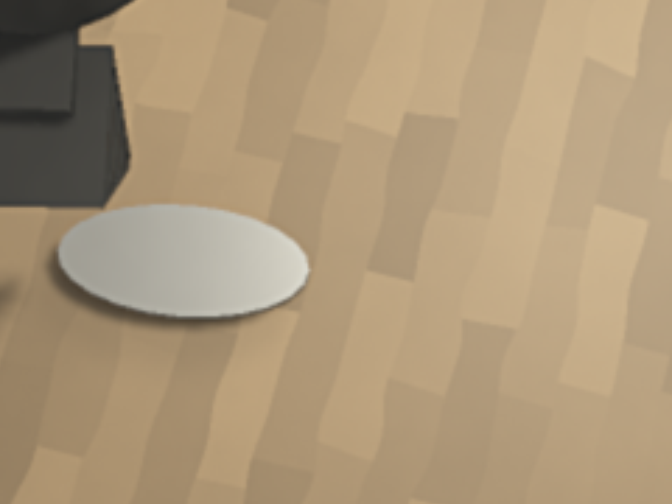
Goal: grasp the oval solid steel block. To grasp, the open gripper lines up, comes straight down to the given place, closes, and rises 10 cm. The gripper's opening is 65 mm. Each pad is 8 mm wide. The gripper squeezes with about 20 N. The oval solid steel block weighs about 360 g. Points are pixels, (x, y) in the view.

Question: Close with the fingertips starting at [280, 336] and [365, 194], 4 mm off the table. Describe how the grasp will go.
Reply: A finger catches its edge, and pushes it aside.
